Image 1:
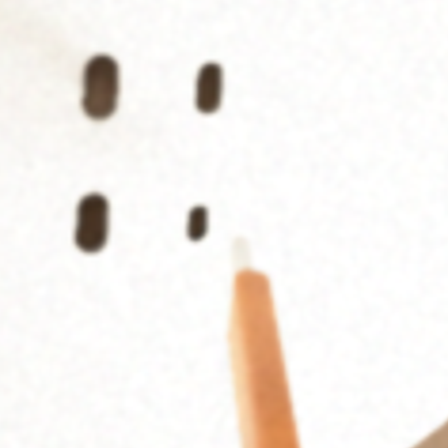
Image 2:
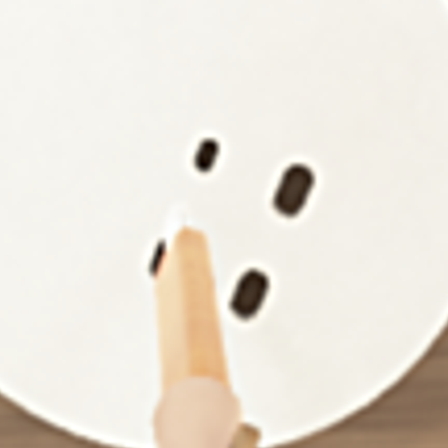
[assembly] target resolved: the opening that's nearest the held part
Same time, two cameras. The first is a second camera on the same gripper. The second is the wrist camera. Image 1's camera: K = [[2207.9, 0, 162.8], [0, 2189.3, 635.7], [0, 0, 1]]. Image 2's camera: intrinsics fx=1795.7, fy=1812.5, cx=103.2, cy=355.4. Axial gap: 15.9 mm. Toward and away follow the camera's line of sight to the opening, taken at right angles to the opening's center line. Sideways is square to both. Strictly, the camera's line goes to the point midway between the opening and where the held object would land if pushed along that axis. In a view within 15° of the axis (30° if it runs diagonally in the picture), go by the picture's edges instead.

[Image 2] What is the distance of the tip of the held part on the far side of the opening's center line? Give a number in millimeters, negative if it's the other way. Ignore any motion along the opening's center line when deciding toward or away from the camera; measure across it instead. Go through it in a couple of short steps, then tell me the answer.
Image 2: leading end at (176, 218), opening at (206, 155)
Image 1: leading end at (239, 250), opening at (197, 223)
Let g be the gap along the axis, d the offset away from image 2's camera, and s the offset to the right in image 2
s ≈ 0.2 mm
In image 2 it looks 7.7 mm out along the axis: 0.31 g + 0.95 d = 7.7
In image 1 it looks 4.5 mm out along the axis: 0.41 g - 0.67 d - 0.61 s = 4.5
Solving: g = 16.0 mm, d = 2.9 mm
Answer: 2.9
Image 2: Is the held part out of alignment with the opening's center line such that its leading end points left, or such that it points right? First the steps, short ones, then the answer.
Leading end at (176, 218)
50 mm back along its center line: (197, 415)
If it were straight, that would be at (85, 399)
The difference has a component of 107.3 px right
At about 11.56 px/mm, that's 107.3 / 11.56 = 9.3 mm
Its back end leans asin(9.3 / 50) = 11° that way, so its leading end points left
Answer: left
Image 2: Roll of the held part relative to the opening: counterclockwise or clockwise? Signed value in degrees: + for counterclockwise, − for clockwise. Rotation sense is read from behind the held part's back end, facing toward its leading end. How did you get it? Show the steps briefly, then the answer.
Across its leading end, its midline runs from (167, 215) to (184, 221)
Matched to the opening, that would run from (167, 215) to (184, 221)
So it's rolled about 0°
Answer: 0
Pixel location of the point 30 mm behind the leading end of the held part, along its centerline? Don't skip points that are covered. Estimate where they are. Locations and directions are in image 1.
(260, 387)
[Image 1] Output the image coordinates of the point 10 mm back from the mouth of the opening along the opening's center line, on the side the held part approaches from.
(221, 257)
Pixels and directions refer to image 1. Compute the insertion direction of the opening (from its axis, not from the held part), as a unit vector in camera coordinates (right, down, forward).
[-0.22, -0.50, 0.83]
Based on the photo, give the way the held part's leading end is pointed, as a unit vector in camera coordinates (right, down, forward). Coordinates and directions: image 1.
[-0.03, -0.54, 0.84]
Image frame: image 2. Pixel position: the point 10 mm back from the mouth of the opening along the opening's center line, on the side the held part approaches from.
(193, 180)
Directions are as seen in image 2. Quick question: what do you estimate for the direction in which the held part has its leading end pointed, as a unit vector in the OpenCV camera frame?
[0.00, -0.41, 0.91]
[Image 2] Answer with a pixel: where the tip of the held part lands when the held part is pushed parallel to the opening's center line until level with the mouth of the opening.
(197, 177)
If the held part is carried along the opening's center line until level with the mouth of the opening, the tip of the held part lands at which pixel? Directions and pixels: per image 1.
(200, 196)
